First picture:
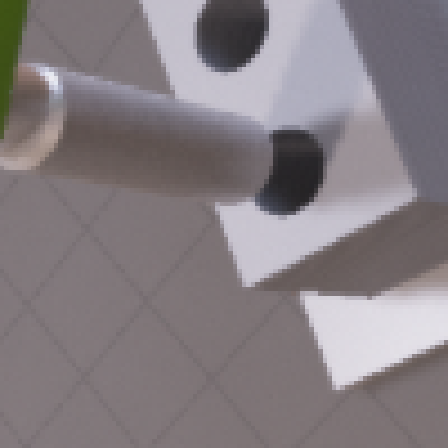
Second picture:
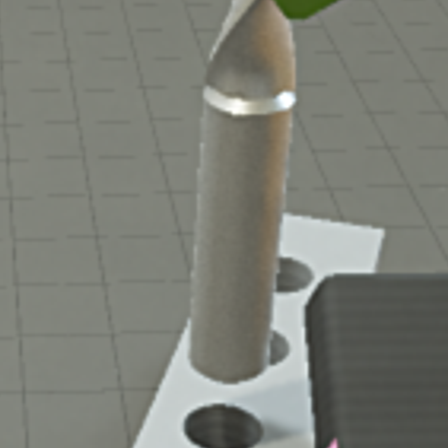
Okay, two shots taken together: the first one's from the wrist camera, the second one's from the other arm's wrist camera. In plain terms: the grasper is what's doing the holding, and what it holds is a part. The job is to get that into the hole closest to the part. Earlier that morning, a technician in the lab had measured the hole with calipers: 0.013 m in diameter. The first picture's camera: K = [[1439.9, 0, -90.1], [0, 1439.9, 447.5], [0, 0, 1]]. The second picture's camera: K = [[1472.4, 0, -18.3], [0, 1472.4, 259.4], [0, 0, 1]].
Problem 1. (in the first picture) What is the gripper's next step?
It's lined up and straight, so push it straight in.

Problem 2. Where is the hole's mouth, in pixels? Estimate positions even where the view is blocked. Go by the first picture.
[284, 171]

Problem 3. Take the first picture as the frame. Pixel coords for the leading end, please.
[238, 161]

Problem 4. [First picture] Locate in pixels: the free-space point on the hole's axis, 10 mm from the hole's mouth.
[249, 164]

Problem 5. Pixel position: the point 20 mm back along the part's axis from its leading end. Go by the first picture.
[156, 144]

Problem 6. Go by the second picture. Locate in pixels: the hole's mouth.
[222, 428]

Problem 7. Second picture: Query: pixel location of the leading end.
[227, 365]

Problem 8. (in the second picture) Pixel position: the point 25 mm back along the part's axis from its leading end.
[238, 229]

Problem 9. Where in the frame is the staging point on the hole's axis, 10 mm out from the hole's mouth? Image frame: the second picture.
[226, 379]

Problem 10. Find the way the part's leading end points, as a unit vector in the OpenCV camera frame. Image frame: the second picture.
[0.03, 0.84, 0.53]

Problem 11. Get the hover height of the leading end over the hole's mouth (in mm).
13 mm

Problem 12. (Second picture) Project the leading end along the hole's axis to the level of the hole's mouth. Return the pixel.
[222, 428]

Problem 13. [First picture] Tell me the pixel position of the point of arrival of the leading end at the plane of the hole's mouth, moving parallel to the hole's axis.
[284, 171]
